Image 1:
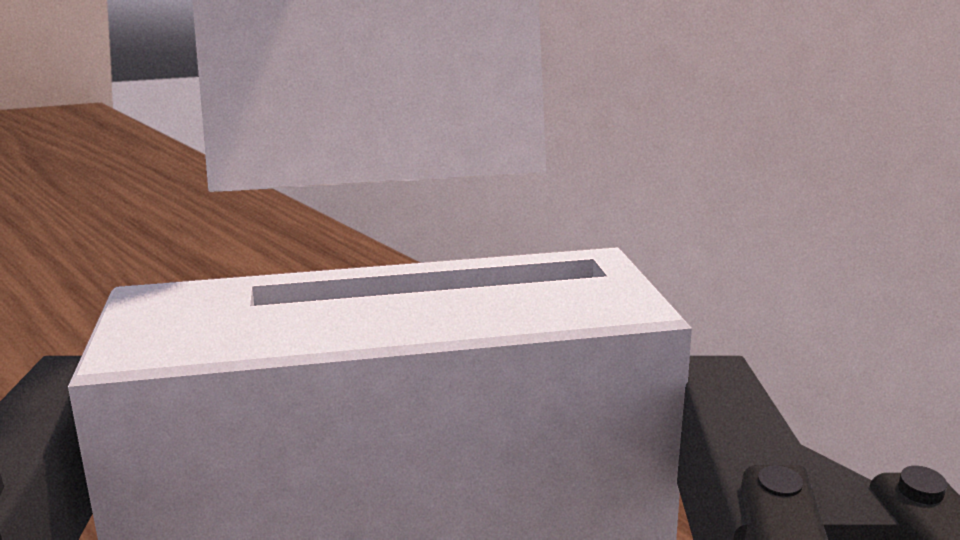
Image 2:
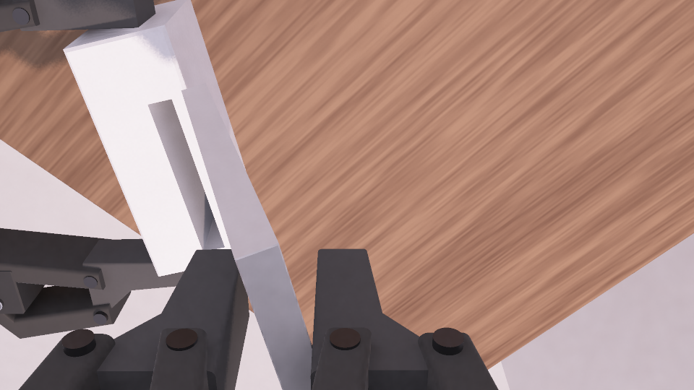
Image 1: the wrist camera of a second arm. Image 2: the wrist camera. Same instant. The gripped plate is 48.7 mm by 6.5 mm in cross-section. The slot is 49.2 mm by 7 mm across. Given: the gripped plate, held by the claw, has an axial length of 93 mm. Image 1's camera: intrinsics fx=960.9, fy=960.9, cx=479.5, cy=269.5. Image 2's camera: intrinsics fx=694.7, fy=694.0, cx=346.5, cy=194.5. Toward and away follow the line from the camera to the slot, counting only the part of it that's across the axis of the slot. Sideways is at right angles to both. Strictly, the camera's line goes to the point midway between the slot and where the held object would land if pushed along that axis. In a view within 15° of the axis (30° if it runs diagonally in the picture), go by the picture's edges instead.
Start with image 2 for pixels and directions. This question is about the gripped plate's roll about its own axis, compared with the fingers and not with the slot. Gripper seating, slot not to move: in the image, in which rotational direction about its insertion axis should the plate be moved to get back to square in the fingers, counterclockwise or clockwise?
Clockwise
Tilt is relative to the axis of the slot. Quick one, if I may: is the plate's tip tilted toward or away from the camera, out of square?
Away
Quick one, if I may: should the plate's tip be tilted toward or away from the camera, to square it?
Toward
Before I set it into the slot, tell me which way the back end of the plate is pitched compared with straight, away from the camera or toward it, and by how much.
Toward the camera by 8.7°
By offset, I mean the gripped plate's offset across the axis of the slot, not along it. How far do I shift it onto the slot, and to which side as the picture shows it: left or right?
7.9 mm to the left
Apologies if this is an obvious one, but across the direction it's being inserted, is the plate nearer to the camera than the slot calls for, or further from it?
nearer
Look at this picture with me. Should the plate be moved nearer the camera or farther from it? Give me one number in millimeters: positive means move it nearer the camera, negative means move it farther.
-12.2 mm
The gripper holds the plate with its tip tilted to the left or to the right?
The tip is tilted to the left.
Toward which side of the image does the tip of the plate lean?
Left
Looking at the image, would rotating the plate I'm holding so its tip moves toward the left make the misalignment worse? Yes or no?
Yes
